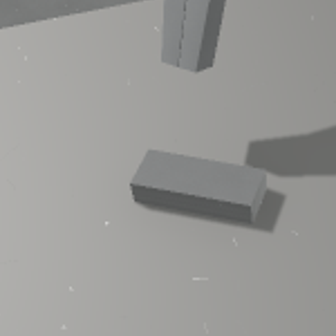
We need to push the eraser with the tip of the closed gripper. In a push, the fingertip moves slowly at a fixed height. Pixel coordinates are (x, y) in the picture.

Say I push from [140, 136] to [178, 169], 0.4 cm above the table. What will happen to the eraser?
It slides, and turns counterclockwise by about 20° (seen from above).
